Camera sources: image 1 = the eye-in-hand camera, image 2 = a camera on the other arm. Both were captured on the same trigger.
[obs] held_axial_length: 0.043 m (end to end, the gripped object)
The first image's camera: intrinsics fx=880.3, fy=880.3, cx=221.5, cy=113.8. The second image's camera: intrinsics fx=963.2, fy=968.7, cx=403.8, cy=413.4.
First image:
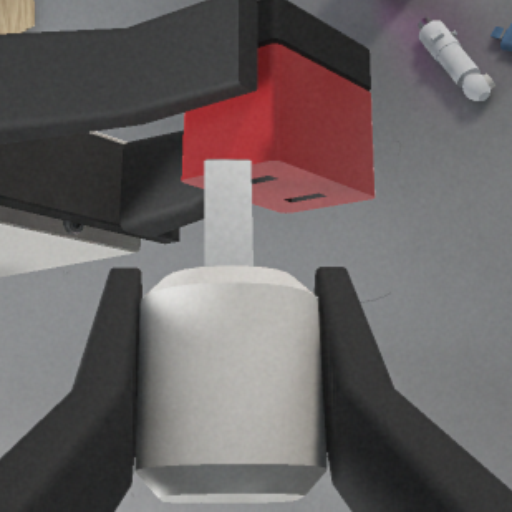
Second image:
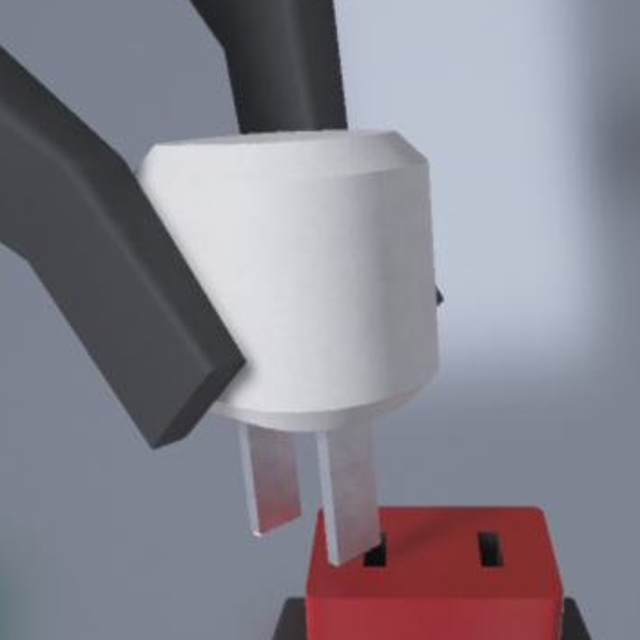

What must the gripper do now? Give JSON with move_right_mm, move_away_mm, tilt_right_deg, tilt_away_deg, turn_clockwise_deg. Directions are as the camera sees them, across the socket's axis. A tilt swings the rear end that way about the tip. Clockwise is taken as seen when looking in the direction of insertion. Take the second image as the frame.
{"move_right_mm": 13.0, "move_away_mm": -0.6, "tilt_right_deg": 3, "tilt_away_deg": -6, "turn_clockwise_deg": -42}
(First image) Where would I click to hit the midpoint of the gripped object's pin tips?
[226, 177]
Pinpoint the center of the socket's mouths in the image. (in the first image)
[280, 189]
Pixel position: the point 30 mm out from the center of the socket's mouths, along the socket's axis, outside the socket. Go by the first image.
[280, 391]
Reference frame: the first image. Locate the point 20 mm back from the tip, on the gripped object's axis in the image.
[228, 315]
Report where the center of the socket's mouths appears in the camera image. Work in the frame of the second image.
[432, 548]
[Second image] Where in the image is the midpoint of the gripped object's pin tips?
[314, 540]
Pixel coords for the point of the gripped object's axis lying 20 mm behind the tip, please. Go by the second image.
[297, 365]
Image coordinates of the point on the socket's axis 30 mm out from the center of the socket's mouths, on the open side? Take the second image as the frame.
[436, 285]
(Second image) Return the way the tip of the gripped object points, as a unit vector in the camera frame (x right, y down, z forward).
[0.06, 0.95, 0.32]
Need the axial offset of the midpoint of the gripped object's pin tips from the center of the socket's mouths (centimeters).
0.10 cm
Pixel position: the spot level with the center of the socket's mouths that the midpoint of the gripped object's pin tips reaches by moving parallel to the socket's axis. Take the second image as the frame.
[315, 547]
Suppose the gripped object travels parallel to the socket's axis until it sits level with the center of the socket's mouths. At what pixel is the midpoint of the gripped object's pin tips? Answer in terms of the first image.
[226, 171]
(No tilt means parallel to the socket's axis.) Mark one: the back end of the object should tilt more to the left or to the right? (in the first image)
left
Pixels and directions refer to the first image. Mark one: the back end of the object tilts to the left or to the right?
right
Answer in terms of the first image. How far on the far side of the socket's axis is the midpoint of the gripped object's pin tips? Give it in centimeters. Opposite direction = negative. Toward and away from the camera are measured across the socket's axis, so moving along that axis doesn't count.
-1.02
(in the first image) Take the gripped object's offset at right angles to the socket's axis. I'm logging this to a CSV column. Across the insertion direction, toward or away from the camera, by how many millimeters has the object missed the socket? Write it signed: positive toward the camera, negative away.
10.2
